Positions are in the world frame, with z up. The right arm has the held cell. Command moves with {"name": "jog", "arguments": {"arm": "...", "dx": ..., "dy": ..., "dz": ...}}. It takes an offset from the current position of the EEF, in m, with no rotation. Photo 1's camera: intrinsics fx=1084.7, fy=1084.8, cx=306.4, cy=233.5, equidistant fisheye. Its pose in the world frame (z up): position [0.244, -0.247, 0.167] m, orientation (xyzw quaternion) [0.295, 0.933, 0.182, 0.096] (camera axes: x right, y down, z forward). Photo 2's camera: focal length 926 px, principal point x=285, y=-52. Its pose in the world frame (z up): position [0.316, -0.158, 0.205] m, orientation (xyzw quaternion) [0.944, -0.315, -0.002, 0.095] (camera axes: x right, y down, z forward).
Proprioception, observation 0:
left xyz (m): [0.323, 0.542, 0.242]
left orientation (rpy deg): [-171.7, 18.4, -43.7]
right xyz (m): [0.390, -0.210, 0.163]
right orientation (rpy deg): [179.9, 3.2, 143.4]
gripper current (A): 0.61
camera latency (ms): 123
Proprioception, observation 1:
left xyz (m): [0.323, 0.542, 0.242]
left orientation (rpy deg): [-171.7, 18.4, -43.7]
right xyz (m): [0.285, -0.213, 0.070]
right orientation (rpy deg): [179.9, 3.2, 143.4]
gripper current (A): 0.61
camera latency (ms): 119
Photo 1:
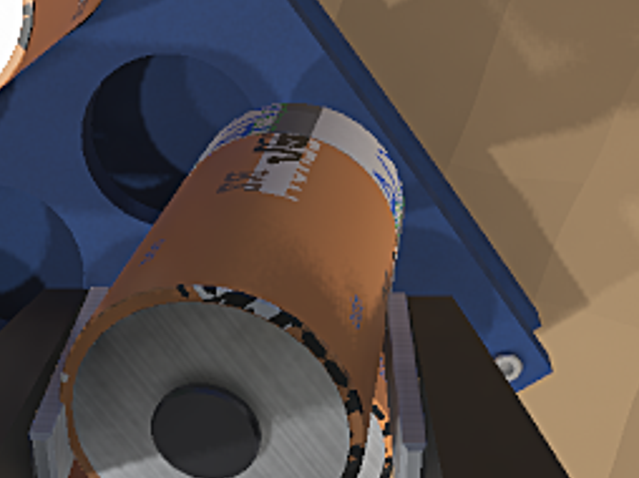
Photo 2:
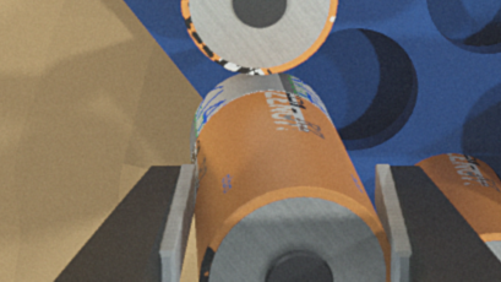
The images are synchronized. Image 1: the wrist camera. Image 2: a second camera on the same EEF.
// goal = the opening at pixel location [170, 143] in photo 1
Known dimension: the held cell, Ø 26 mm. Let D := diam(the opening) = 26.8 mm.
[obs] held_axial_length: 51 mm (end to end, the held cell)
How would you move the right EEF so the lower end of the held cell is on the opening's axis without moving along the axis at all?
{"name": "jog", "arguments": {"arm": "right", "dx": 0.017, "dy": -0.012, "dz": 0.000}}
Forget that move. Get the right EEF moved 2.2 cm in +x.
{"name": "jog", "arguments": {"arm": "right", "dx": 0.022, "dy": 0.000, "dz": 0.000}}
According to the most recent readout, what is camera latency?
119 ms
